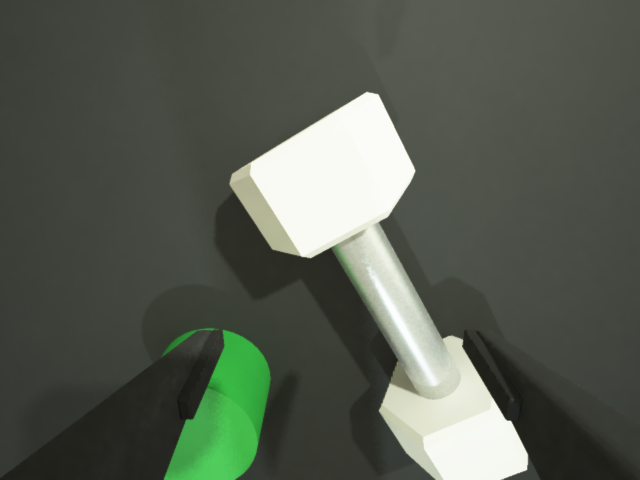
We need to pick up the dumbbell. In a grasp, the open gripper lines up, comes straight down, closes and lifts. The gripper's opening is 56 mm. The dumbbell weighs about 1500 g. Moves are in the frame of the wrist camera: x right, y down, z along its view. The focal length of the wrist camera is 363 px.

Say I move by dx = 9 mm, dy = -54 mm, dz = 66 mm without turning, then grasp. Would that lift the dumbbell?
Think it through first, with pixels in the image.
Open fingertips: (287, 164) and (421, 164)
Their height above the table: 31 mm
Way in: a finger hits the dumbbell at (273, 182).
Answer: No.

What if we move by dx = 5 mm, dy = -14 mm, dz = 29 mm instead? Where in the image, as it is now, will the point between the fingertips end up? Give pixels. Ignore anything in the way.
(354, 268)

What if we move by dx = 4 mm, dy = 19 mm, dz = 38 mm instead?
(348, 364)

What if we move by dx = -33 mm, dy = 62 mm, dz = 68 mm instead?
(253, 439)

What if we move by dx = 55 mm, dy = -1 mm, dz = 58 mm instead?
(473, 295)

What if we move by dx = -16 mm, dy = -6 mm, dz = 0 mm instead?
(274, 313)

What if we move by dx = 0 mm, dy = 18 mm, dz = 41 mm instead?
(335, 358)

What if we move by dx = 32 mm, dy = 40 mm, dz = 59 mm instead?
(413, 399)
